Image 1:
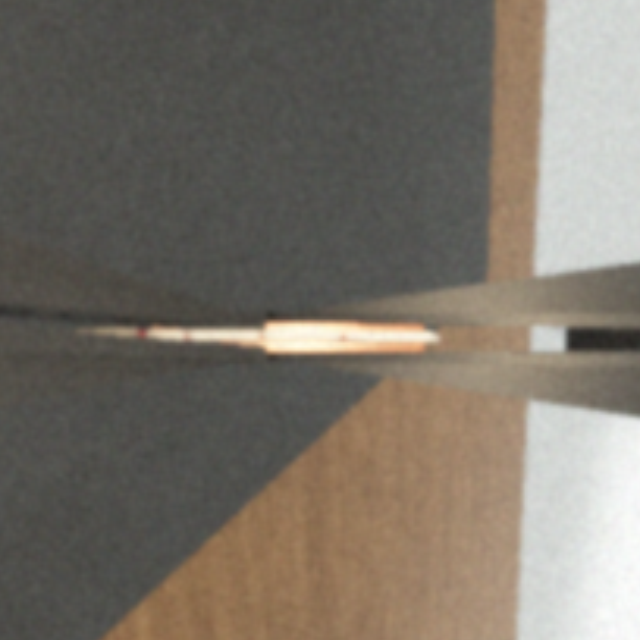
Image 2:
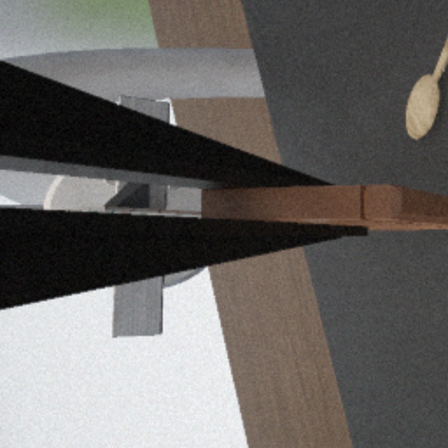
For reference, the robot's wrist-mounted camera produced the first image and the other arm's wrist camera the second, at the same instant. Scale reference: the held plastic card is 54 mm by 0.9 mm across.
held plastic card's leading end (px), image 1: (307, 337)
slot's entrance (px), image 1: (295, 337)
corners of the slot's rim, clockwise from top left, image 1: (167, 331), (412, 334), (412, 341), (167, 339)
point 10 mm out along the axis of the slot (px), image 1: (301, 337)
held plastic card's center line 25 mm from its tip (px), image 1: (287, 336)
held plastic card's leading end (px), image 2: (229, 214)
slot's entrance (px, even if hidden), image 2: (300, 213)
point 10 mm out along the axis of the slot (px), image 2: (266, 214)
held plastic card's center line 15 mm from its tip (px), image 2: (196, 216)
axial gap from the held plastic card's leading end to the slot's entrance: 21.1 mm
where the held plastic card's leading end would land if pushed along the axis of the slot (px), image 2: (300, 213)
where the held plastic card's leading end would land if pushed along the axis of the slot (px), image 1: (295, 336)

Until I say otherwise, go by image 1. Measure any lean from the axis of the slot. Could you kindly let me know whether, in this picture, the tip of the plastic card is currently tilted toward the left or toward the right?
The tip is tilted toward the right.

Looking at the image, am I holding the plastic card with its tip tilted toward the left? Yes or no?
No

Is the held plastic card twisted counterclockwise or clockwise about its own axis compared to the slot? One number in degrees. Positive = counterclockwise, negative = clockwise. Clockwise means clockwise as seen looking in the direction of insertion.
0

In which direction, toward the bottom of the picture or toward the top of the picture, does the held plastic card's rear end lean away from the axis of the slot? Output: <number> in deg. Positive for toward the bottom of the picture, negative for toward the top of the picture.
0

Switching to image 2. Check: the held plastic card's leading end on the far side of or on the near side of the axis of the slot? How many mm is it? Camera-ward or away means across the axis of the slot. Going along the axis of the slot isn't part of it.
0.0 mm

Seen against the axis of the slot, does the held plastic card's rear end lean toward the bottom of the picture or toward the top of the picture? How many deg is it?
1° down
